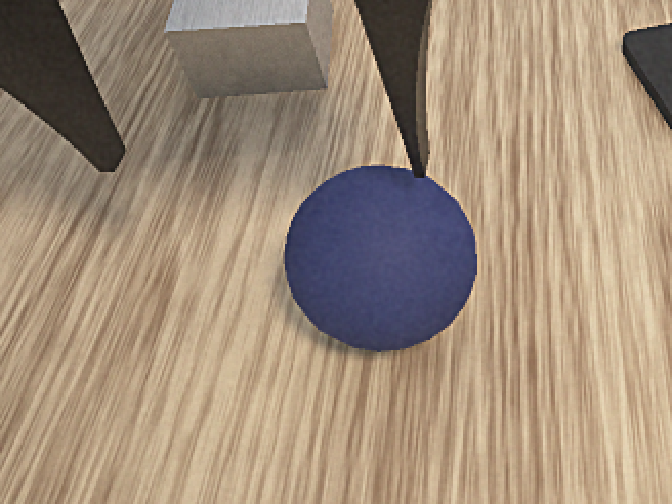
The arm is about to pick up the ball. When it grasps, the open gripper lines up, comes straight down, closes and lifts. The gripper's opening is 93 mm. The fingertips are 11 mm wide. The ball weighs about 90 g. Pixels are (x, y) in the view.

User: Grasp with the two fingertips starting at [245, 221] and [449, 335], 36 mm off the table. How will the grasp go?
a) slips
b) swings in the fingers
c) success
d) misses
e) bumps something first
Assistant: c
